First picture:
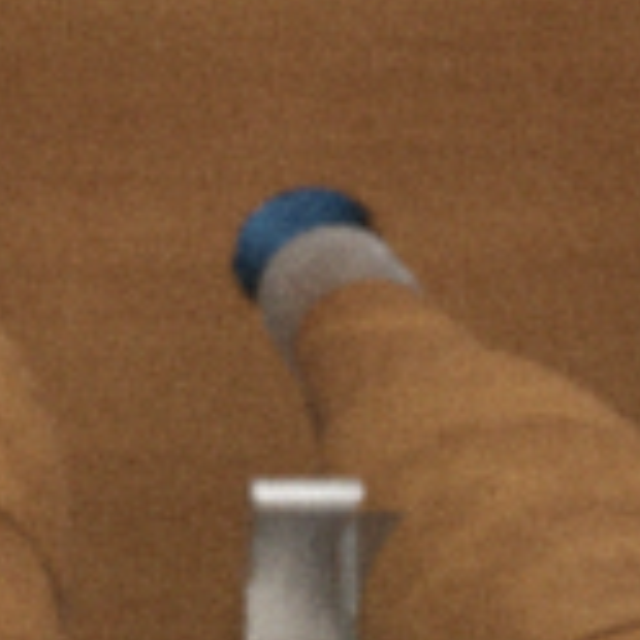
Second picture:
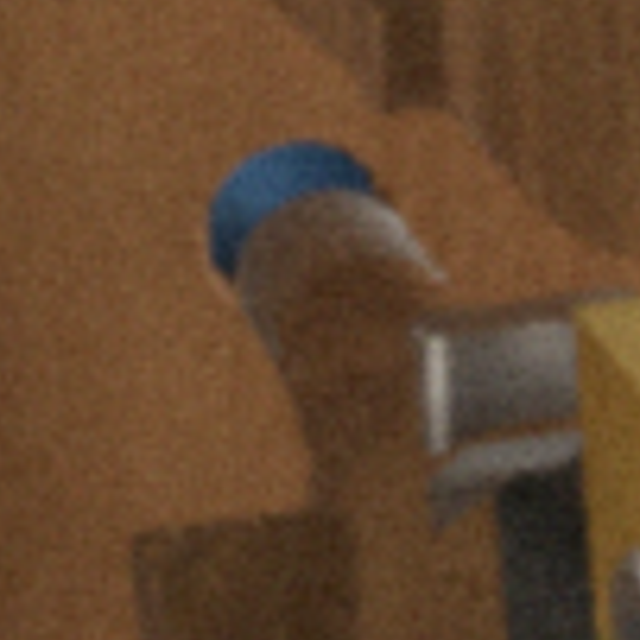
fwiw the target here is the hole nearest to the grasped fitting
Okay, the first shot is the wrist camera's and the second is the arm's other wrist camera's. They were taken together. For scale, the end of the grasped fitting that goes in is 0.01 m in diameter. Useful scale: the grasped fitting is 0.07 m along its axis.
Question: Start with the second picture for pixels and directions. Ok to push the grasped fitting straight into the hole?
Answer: Yes. It's lined up and straight, so slide it straight in.
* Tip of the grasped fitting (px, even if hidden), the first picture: (325, 286)
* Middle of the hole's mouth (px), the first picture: (309, 261)
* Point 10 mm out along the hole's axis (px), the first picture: (347, 318)
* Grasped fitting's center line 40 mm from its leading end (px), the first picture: (527, 589)
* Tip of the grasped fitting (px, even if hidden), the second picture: (317, 262)
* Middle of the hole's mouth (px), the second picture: (298, 232)
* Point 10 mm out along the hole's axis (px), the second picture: (346, 303)
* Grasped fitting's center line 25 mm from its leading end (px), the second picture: (457, 472)
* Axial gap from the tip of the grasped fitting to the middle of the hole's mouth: 4.4 mm
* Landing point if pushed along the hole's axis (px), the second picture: (297, 232)
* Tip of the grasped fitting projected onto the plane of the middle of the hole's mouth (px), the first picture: (309, 261)
